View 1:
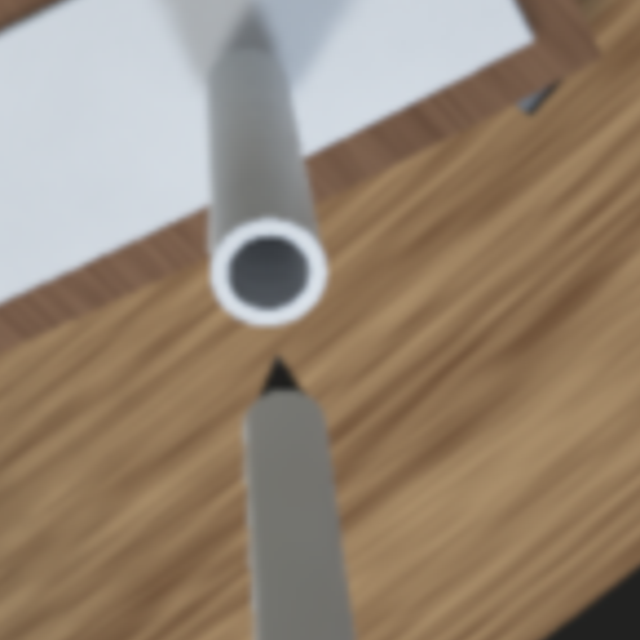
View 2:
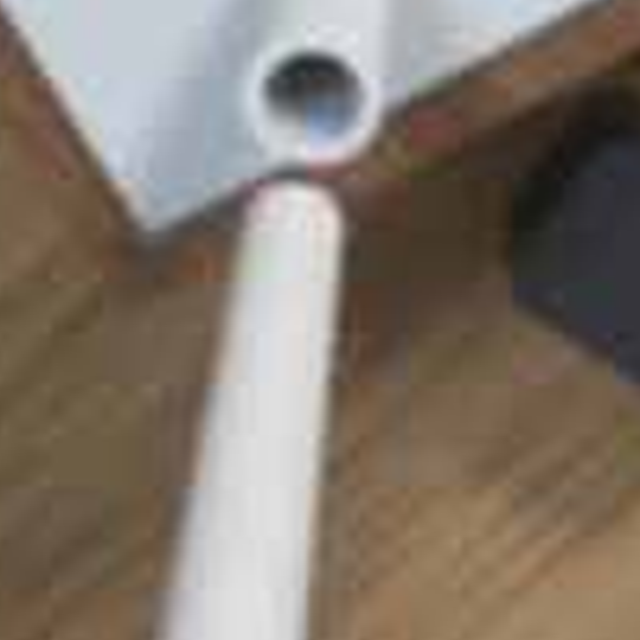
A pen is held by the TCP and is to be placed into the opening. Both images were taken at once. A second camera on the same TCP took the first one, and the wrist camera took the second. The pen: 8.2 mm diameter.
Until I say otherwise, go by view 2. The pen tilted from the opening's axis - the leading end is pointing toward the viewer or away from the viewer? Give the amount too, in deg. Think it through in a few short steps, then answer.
If it were straight, the pen would be seen about 21° from end-on
It's seen about 18° from end-on
Its rear end leans 21 - 18 = 3° toward the viewer, so its leading end points away from the viewer
So: 3° away
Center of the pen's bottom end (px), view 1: (278, 359)
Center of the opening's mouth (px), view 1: (268, 273)
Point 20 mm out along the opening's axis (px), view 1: (277, 344)
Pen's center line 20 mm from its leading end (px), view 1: (287, 454)
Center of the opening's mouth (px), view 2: (312, 98)
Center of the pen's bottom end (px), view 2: (300, 177)
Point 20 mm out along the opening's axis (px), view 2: (301, 170)
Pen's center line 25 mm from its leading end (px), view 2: (285, 274)
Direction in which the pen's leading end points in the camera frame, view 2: [-0.03, -0.15, 0.99]
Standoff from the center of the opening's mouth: 22.8 mm
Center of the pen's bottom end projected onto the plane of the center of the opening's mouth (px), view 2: (312, 95)
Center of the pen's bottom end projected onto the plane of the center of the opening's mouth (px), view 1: (268, 276)
